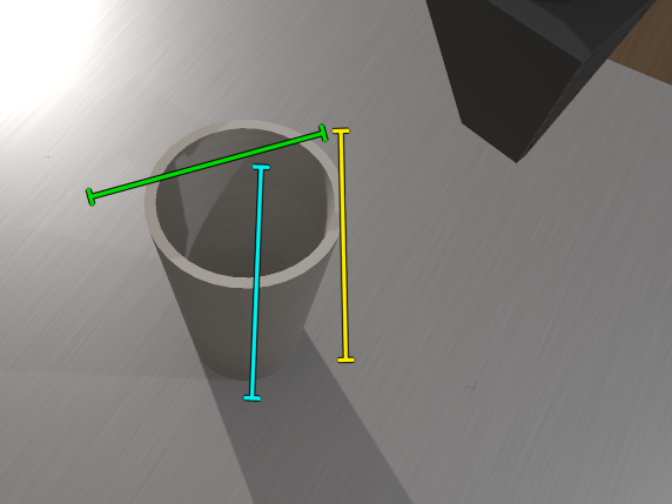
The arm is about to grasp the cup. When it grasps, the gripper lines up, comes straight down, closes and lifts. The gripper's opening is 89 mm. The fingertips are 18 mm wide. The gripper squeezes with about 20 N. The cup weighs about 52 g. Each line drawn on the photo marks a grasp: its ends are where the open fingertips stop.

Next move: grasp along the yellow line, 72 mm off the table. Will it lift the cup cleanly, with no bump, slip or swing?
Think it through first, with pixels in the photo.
Open fingertips: [345, 360] and [340, 130]
Way in: clear.
The fingers overlap it by 25 mm from their tips.
They meet a corner or a slope.
That's too steep for friction to hold.
Answer: No.
